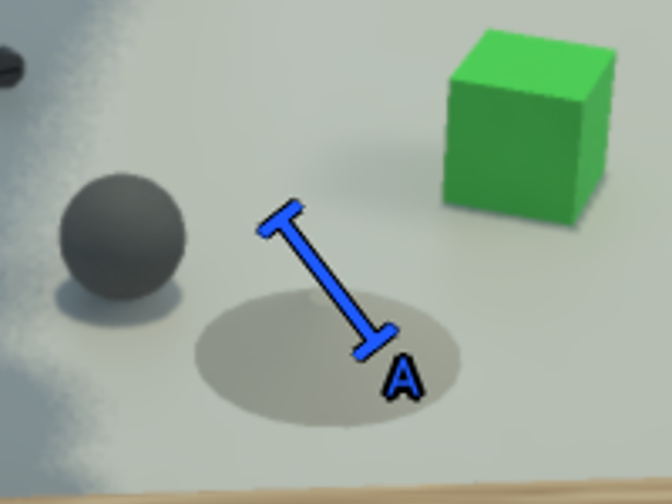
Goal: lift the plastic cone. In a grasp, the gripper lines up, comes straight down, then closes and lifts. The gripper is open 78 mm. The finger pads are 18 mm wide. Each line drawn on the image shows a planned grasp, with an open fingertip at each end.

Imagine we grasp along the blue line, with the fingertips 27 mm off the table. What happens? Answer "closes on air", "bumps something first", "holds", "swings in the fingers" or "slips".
closes on air
